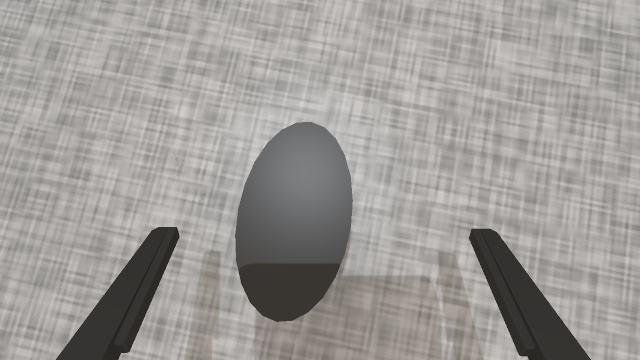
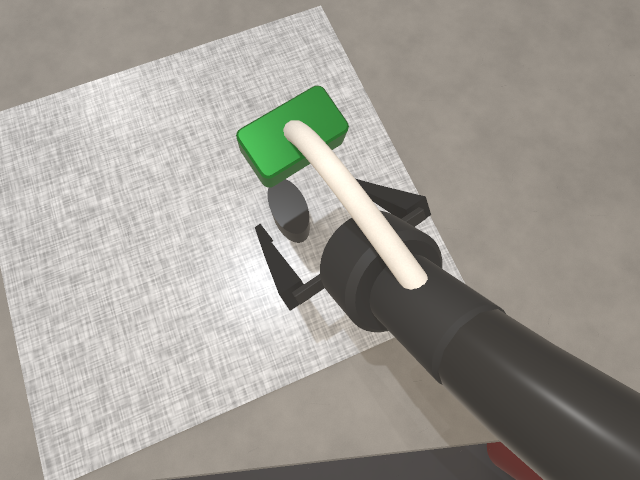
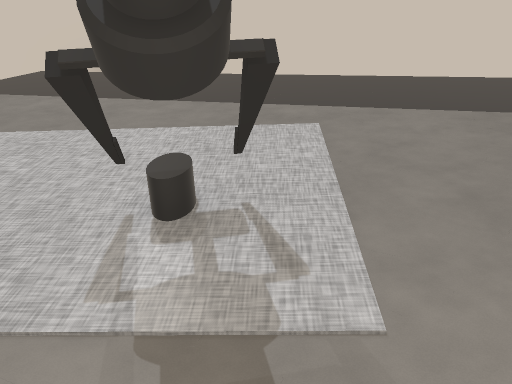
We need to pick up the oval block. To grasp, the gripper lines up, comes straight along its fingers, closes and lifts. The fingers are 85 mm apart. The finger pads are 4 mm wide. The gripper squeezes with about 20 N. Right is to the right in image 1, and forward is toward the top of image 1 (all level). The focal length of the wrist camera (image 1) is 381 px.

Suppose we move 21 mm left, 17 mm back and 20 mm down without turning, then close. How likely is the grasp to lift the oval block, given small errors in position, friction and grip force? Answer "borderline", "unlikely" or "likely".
borderline
